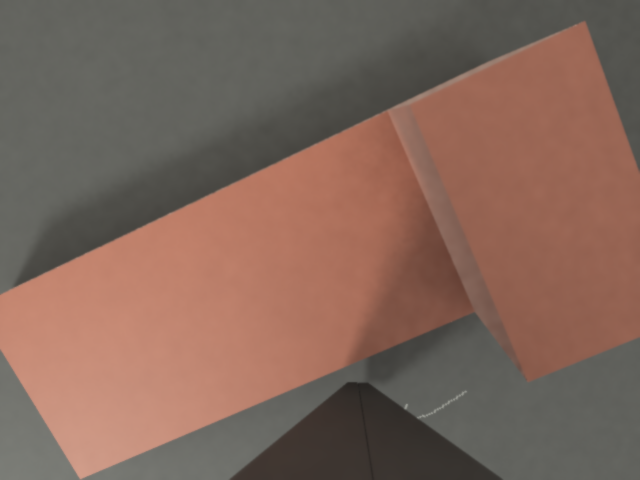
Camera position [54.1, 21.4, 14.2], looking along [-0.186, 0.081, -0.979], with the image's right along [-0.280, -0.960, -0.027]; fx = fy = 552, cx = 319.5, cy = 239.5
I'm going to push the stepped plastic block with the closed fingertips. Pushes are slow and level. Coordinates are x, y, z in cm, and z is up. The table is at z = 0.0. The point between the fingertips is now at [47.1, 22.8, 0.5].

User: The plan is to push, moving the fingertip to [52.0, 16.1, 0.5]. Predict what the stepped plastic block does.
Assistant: It slides, and turns counterclockwise by about 35° (seen from above).

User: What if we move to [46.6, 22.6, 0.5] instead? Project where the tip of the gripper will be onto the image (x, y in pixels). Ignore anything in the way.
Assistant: [368, 411]
